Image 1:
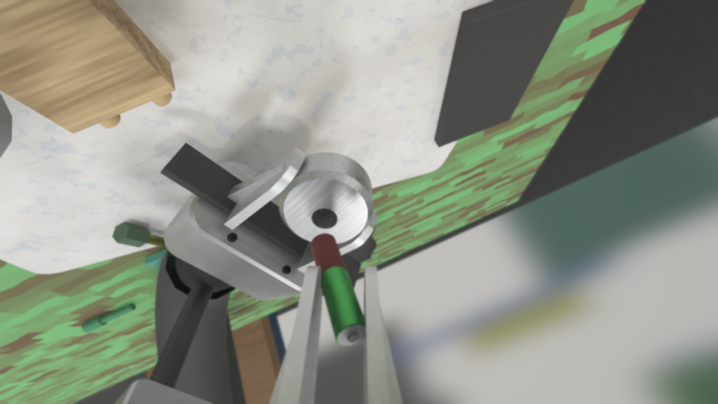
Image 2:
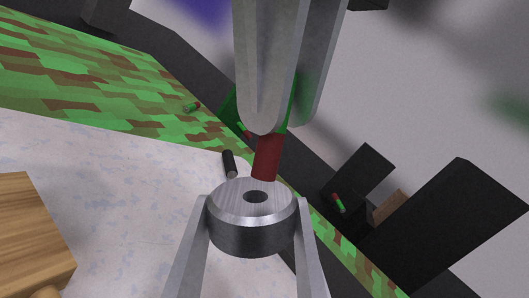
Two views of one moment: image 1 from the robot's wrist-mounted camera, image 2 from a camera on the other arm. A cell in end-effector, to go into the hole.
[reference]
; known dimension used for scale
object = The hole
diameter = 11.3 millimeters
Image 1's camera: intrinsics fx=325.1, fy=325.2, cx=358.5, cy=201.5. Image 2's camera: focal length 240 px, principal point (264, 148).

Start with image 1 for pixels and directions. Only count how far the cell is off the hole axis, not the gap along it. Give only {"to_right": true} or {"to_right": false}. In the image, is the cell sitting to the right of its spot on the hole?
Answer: {"to_right": true}
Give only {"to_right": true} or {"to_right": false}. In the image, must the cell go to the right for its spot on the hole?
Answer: {"to_right": false}
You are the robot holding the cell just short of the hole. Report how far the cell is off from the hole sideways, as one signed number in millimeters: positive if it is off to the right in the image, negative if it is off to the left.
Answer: +1 mm
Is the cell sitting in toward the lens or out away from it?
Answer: out
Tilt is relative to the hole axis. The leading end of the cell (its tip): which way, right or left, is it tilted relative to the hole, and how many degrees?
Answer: Left, 16°
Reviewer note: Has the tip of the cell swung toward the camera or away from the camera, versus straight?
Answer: The tip has swung 5° away from the camera.
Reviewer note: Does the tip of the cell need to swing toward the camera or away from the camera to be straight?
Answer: The tip needs to swing 5° toward the camera.
